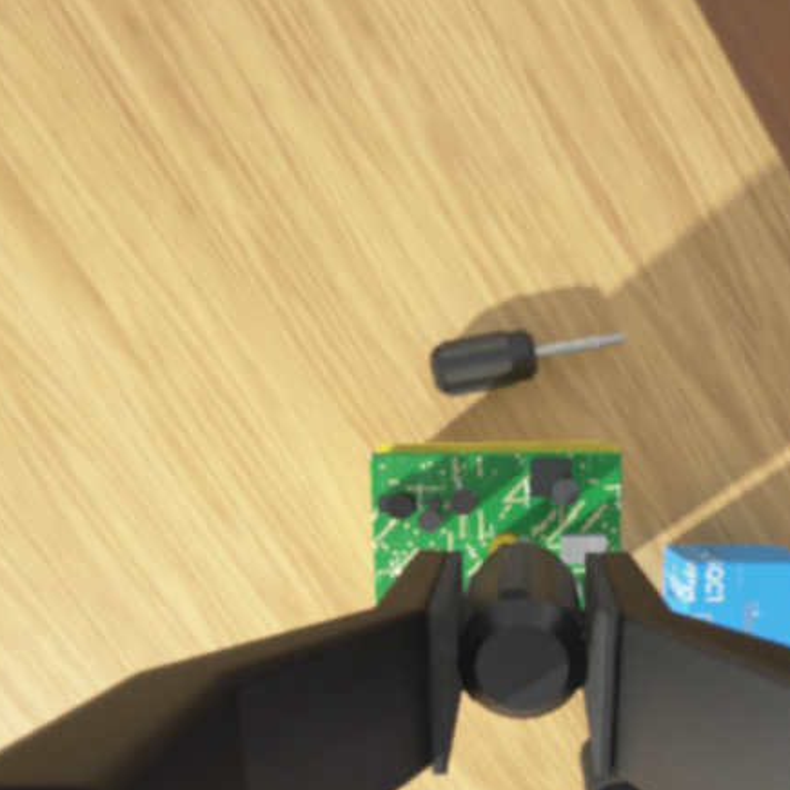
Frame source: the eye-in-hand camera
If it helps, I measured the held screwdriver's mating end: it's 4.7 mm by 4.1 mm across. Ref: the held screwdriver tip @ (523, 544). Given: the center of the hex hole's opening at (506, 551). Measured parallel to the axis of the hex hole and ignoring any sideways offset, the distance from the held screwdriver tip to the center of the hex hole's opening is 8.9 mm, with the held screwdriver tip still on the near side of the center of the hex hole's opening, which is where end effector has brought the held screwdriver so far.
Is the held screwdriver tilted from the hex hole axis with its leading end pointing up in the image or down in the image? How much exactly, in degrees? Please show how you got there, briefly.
Leading end at (523, 544)
50 mm back along its center line: (522, 611)
If it were straight, that would be at (522, 580)
The difference has a component of 31.3 px down in the image
At about 5.57 px/mm, that's 31.3 / 5.57 = 5.6 mm
Its tail end leans asin(5.6 / 50) = 6° that way, so its leading end points up in the image
Final answer: 6° up
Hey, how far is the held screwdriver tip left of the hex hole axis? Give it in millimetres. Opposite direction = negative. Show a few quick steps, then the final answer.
Leading end at (523, 544), hex hole at (506, 551)
Gap along the axis ≈ 8.9 mm
Pushed straight in, it lands at (523, 539)
Its miss has a component of 18.0 px right
Scale that way ≈ 4.02 px/mm
Offset = 18.0 / 4.02 = 4.5 mm
Final answer: -4.5
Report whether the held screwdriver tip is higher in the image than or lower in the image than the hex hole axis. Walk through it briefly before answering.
Leading end at (523, 544), hex hole at (506, 551)
Gap along the axis ≈ 8.9 mm
Pushed straight in, it lands at (523, 539)
Its miss has a component of 12.3 px up in the image
Scale that way ≈ 3.99 px/mm
Offset = 12.3 / 3.99 = 3.1 mm
Final answer: Higher
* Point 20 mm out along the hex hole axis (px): (503, 564)
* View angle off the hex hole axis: 8°
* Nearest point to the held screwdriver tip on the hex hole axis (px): (505, 556)
